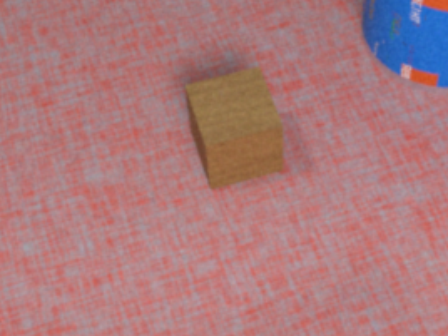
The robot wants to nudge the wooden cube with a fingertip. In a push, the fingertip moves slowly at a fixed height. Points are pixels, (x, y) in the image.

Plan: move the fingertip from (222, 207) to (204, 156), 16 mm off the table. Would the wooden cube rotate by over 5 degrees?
Yes.
